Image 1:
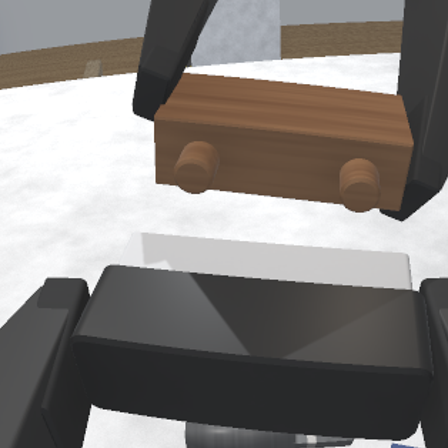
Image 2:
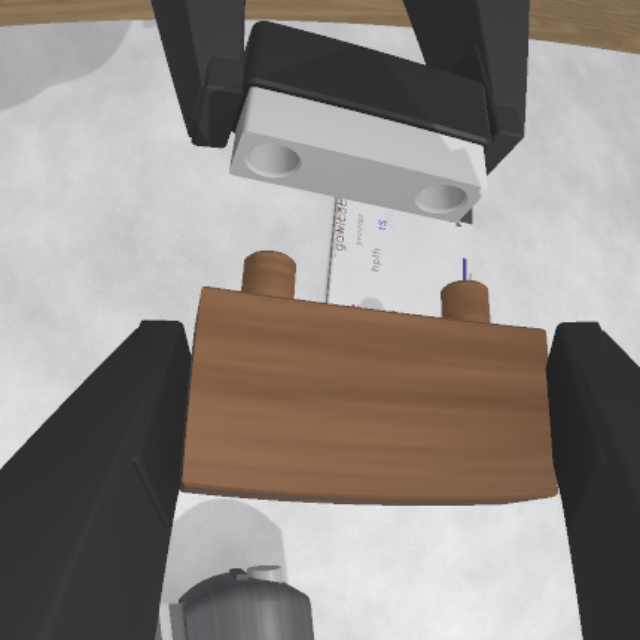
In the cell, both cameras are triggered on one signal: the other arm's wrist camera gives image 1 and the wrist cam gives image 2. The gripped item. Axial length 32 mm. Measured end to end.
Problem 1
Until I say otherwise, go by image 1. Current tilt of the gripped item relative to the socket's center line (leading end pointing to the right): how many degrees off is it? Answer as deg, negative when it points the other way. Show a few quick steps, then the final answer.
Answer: Leading end at (275, 187)
30 mm back along its center line: (287, 117)
If it were straight, that would be at (289, 113)
The difference has a component of 0.9 px to the left
At about 4.56 px/mm, that's 0.9 / 4.56 = 0.2 mm
Its back end leans asin(0.2 / 30) = 0° that way
Answer: 0
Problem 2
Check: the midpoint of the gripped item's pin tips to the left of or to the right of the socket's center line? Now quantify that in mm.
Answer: 1.1 mm left
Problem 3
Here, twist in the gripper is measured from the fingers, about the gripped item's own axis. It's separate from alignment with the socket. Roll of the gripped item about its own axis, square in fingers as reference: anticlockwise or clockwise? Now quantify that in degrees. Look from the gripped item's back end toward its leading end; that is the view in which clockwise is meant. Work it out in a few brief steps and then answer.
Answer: Across its leading end, its midline runs from (173, 176) to (379, 199)
Square in the fingers, that would run from (177, 148) to (369, 225)
So it's rolled about 18° clockwise
Answer: 18 degrees clockwise
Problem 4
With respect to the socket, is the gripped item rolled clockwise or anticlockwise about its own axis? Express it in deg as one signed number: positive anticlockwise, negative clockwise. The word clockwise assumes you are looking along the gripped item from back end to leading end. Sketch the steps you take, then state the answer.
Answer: Across its leading end, its midline runs from (173, 176) to (379, 199)
Matched to the socket, that would run from (173, 180) to (380, 194)
So it's rolled about 3° anticlockwise
Answer: 3
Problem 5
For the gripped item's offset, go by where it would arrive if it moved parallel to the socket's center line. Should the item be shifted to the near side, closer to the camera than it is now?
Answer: No
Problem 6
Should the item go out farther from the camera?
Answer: Yes
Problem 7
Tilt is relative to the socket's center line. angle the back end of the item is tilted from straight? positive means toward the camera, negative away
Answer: -2°
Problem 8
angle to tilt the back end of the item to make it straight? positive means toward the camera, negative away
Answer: +2°
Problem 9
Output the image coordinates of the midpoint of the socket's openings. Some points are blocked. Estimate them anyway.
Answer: (267, 274)
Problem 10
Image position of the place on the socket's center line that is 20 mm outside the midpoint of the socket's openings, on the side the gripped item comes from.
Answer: (279, 202)
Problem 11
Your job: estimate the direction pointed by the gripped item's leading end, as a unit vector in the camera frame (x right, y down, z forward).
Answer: [-0.12, 0.53, -0.84]
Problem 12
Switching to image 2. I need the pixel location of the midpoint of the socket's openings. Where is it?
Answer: (360, 181)
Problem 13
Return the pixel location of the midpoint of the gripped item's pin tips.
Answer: (371, 274)
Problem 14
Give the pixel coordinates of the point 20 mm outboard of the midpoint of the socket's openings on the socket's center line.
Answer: (358, 292)
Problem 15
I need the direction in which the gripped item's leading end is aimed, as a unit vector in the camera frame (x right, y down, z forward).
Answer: [0.01, -0.89, 0.46]
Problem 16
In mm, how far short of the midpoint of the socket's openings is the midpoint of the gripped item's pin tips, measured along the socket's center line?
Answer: 18.8 mm
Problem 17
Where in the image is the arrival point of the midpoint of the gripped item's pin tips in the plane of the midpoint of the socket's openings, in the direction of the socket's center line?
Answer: (372, 169)
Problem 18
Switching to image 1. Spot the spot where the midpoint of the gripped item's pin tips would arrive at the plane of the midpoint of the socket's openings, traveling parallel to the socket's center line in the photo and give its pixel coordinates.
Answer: (263, 254)
